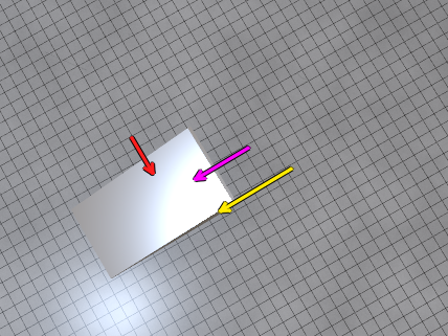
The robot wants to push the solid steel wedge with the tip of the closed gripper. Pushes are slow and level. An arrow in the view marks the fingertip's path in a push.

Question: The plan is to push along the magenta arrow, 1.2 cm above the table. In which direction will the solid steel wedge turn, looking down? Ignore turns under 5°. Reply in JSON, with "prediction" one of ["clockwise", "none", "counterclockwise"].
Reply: {"prediction": "none"}
